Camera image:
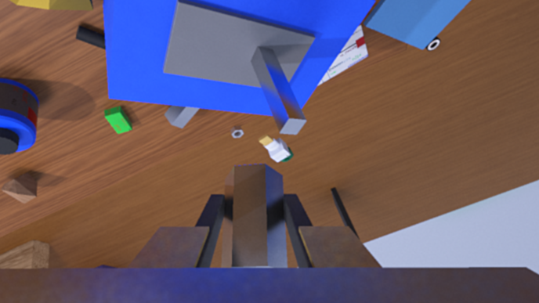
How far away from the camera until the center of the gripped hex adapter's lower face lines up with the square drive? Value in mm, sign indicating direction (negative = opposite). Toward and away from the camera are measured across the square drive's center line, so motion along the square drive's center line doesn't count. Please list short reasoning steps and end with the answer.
Leading end at (253, 176), square drive at (293, 126)
Gap along the axis ≈ 27.8 mm
Pushed straight on, it lands at (240, 136)
Its miss has a component of 10.0 px nearer to the camera
Scale that way ≈ 1.04 px/mm
Offset = 10.0 / 1.04 = 9.6 mm
=> +9.6
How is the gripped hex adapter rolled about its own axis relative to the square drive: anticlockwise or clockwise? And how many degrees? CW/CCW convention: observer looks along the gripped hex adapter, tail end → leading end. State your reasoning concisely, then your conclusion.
Across its leading end, its midline runs from (229, 172) to (276, 181)
Matched to the square drive, that would run from (229, 171) to (275, 181)
So it's rolled about 2° anticlockwise
=> Anticlockwise, 2 degrees
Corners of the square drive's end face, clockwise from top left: (289, 118), (307, 120), (296, 134), (279, 133)
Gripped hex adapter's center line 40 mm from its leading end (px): (253, 251)
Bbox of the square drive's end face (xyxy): [279, 118, 307, 134]
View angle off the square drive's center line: 54 degrees
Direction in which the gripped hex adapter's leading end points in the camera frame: [0.00, -0.90, 0.44]
